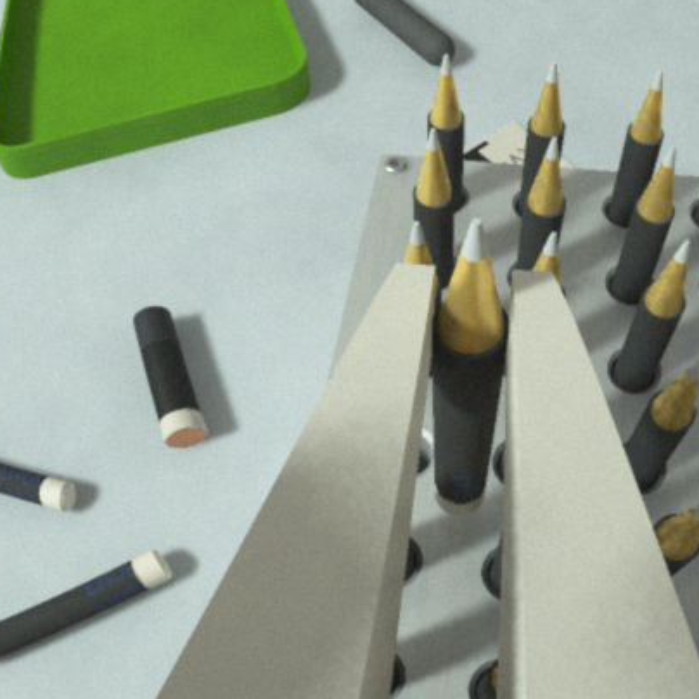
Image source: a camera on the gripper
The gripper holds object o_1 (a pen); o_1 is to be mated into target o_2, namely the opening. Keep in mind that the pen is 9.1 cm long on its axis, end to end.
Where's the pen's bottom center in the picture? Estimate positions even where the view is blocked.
[459, 494]
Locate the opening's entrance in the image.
[406, 452]
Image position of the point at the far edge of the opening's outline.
[406, 429]
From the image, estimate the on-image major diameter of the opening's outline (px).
51
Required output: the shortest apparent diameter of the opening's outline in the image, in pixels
45
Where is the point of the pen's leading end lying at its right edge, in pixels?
[479, 493]
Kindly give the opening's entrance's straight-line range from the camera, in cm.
18.2 cm
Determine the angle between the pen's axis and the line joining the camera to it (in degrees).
18.7
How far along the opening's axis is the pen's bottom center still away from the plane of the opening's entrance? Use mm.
15.6 mm
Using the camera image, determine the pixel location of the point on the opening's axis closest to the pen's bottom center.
[404, 426]
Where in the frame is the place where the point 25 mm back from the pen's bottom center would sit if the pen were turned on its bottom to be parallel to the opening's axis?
[462, 451]
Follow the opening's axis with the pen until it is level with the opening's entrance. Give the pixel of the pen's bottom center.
[457, 515]
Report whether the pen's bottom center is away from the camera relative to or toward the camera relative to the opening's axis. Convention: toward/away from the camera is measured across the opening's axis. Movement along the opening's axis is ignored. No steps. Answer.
toward
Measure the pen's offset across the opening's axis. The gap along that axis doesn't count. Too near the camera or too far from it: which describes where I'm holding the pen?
Too near the camera.
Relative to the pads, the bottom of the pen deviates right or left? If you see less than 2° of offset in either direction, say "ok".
ok
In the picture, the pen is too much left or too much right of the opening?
Too much right
